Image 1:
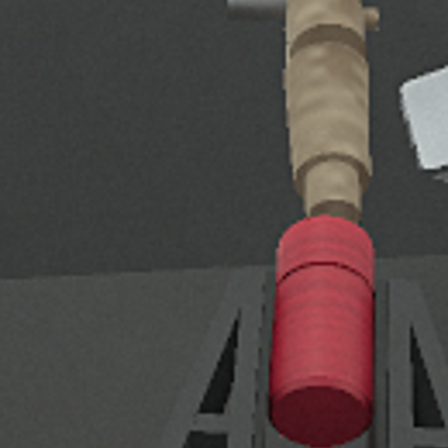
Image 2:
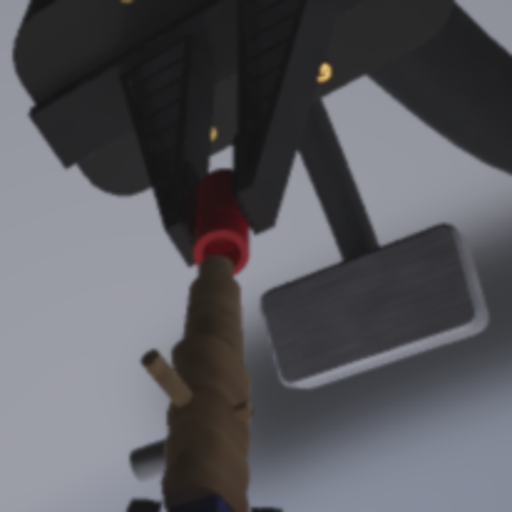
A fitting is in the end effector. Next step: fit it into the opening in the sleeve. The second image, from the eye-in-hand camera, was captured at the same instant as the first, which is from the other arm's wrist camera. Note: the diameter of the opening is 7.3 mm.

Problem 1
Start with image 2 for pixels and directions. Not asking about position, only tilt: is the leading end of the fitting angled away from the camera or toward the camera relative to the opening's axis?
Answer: toward
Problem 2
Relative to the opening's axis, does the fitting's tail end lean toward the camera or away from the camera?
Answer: away
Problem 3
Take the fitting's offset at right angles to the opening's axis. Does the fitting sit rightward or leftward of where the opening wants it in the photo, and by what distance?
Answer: Leftward, 0.9 mm
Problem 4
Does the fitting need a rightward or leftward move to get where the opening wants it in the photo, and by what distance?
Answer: Rightward, 0.9 mm
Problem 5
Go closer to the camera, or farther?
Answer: Farther.
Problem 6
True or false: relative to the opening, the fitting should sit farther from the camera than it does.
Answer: True
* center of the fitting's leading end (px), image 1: (333, 217)
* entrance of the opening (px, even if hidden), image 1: (325, 252)
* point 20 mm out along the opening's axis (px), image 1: (329, 141)
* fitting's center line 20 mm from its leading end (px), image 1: (327, 102)
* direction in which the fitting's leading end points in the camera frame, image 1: [-0.01, 0.77, -0.64]
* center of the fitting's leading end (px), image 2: (216, 268)
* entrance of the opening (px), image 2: (221, 255)
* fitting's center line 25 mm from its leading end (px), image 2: (211, 368)
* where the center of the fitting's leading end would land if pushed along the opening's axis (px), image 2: (217, 238)
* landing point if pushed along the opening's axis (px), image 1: (332, 276)
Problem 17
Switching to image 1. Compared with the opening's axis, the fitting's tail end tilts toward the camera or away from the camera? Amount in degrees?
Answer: 6° toward
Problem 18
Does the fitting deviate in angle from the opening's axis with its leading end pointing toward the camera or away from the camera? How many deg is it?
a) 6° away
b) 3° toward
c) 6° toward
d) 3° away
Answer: a
